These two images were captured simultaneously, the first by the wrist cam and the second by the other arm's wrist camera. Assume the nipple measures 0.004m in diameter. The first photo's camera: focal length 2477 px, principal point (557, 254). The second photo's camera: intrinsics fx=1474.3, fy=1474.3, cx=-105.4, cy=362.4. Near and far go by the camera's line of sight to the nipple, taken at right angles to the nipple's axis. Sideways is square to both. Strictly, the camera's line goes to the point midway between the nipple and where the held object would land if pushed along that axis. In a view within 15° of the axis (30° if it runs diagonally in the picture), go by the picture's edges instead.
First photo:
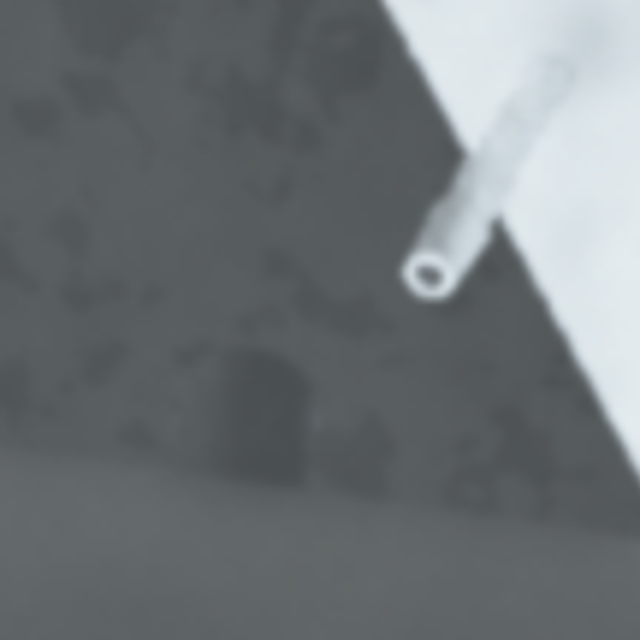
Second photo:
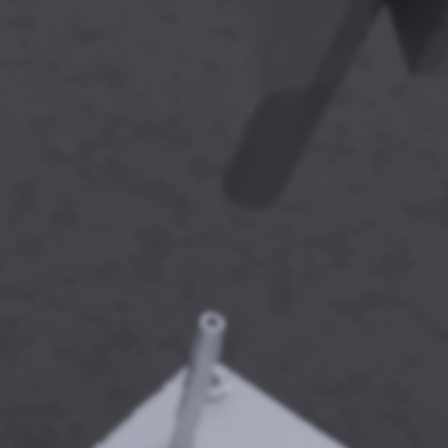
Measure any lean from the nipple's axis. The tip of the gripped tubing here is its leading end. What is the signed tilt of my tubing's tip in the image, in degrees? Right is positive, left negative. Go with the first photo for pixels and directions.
-14°

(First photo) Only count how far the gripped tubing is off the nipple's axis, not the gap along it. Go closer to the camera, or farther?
Farther.

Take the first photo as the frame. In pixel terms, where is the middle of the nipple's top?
(429, 276)

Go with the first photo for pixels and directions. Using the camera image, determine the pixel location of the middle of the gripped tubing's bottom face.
(248, 400)

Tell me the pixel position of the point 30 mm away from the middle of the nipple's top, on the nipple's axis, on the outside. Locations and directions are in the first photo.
(259, 564)

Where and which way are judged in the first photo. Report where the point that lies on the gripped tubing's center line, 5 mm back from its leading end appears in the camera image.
(238, 456)

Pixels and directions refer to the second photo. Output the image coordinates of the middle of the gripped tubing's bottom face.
(251, 185)

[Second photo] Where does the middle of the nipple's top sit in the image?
(212, 322)

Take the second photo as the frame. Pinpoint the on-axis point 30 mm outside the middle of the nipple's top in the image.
(253, 156)

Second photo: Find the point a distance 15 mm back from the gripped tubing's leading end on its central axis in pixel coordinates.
(284, 118)

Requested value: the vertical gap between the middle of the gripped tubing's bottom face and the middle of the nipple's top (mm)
21 mm

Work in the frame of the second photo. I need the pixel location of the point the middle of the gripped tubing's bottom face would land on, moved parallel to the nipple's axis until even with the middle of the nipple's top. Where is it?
(223, 295)

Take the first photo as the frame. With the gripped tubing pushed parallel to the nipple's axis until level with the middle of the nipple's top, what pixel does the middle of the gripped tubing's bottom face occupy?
(367, 218)
